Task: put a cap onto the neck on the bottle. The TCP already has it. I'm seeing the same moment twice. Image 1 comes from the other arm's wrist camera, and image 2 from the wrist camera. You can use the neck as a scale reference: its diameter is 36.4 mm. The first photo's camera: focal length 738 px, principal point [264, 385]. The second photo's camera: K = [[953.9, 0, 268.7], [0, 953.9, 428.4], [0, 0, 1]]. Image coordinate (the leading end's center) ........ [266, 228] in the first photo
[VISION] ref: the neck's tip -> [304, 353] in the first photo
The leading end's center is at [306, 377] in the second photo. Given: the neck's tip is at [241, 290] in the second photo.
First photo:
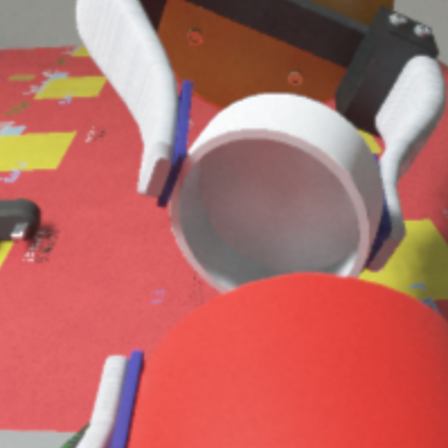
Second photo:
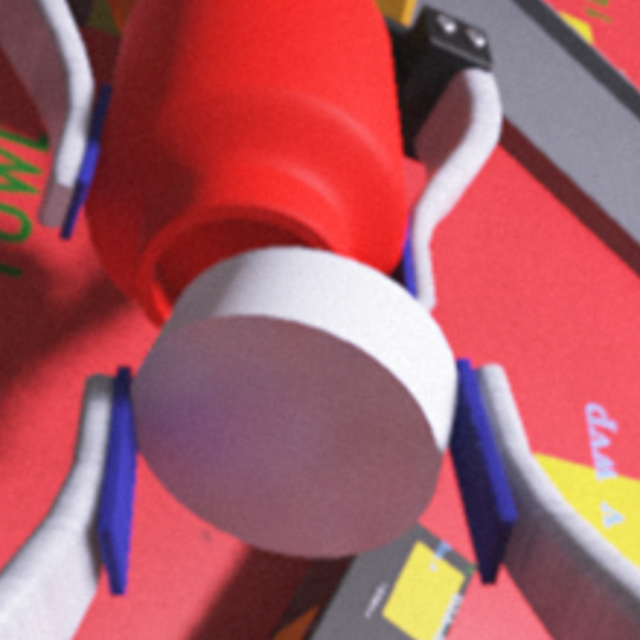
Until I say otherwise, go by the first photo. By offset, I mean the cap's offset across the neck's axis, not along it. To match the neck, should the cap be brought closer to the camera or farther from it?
Farther
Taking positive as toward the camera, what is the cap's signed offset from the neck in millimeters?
+11.1 mm
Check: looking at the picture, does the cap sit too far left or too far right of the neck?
Too far left
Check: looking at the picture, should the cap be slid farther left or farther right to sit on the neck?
Farther right
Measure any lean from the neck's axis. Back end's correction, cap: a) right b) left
b
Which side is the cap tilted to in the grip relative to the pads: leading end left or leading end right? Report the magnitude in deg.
Left, 17.7°
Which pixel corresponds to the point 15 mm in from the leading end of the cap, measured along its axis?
[285, 192]
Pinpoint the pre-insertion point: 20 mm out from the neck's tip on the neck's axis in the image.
[300, 290]
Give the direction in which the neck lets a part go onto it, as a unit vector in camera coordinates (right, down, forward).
[0.00, 0.68, -0.74]
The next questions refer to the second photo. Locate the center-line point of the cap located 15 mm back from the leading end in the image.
[279, 447]
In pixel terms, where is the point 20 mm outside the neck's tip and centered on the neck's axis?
[236, 378]
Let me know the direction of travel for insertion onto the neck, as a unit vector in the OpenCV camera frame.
[0.03, -0.76, 0.64]
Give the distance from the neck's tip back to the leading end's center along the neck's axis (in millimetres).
26.3 mm
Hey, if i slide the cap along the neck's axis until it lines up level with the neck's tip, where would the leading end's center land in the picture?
[306, 258]
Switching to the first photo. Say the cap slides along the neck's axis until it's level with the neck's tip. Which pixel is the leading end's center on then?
[267, 305]
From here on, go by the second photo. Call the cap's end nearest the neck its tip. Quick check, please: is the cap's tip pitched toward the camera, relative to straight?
No
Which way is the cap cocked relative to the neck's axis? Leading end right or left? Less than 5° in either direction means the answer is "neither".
Right
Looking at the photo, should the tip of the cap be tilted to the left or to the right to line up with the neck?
To the left.
